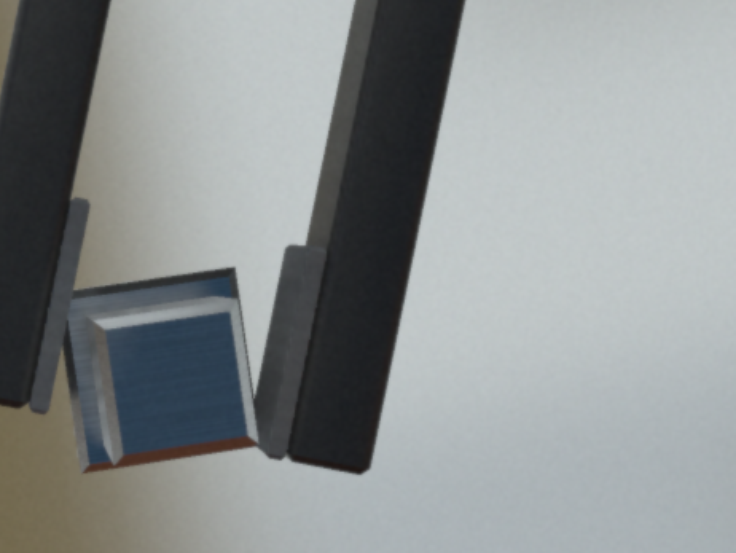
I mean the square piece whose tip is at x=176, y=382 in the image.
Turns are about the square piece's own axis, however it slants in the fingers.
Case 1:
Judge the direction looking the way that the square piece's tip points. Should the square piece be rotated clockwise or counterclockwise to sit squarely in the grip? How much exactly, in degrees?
counterclockwise, 20°
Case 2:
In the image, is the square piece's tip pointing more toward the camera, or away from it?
toward
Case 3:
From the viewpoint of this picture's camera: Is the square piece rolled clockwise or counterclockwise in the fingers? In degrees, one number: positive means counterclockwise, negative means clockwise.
20
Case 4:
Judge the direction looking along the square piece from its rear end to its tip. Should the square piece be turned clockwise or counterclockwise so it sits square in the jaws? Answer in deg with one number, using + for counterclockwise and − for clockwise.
20
